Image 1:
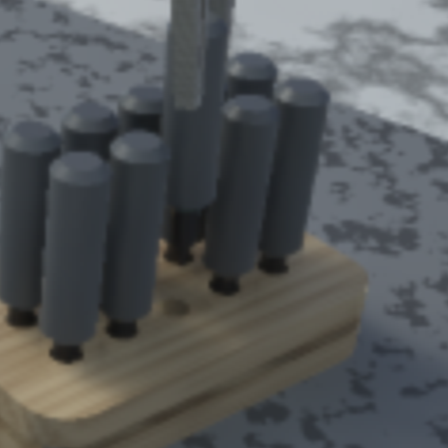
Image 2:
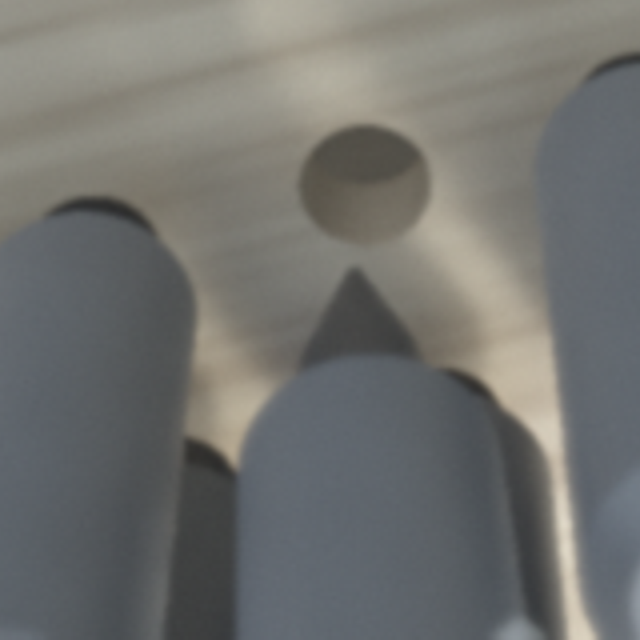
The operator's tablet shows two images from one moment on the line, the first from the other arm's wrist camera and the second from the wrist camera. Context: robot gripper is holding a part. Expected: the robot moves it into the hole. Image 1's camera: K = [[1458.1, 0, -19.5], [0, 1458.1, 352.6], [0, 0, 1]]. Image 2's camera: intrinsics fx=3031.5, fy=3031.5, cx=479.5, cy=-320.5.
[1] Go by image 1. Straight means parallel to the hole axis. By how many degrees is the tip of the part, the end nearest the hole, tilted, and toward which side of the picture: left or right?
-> 3.3° to the right
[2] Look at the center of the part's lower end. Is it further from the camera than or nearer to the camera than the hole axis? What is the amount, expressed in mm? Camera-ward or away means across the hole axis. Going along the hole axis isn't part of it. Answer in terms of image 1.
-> 0.1 mm nearer
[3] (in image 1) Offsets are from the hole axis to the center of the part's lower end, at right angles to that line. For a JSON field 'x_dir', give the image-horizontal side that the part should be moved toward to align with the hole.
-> left
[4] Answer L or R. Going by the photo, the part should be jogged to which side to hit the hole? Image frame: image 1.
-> L
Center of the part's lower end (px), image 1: [182, 266]
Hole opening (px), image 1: [174, 308]
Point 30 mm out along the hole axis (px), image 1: [189, 186]
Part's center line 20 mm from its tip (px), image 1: [187, 182]
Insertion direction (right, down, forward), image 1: [-0.03, 0.81, 0.59]
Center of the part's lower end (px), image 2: [354, 274]
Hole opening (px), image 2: [365, 185]
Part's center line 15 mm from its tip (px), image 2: [367, 442]
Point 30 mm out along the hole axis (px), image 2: [362, 489]
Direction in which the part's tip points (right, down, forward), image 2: [-0.08, -0.32, 0.94]
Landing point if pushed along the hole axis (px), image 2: [356, 177]
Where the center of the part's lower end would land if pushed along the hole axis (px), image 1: [177, 308]
